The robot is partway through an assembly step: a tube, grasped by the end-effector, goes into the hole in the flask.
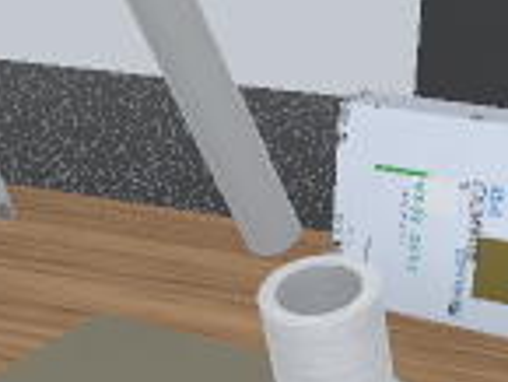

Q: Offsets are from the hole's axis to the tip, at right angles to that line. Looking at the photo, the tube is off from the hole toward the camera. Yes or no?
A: No
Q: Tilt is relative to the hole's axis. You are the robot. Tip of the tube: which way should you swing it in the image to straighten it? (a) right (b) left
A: b
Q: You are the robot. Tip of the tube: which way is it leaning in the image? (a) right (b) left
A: a
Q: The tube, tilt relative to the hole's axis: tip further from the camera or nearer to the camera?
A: Further
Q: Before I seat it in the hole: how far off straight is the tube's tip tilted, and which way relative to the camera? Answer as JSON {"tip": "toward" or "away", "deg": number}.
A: {"tip": "away", "deg": 6}
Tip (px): (274, 237)
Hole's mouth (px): (318, 288)
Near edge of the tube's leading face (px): (278, 253)
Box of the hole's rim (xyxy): [275, 264, 362, 315]
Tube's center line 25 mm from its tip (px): (226, 134)
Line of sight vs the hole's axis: 56 degrees
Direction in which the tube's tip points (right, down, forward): [0.34, 0.72, 0.60]
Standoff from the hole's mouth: 11 mm
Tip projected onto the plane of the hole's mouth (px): (284, 284)
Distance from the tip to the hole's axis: 8 mm
